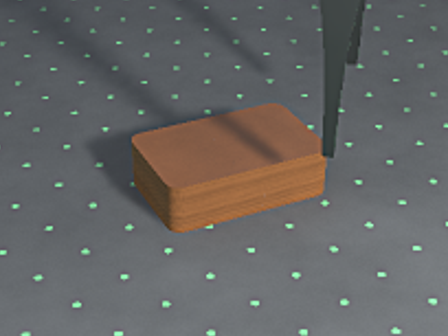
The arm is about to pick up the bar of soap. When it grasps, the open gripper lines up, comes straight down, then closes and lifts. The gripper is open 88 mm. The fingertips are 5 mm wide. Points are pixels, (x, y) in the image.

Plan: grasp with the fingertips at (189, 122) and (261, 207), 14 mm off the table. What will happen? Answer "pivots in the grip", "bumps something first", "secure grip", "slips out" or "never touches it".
secure grip
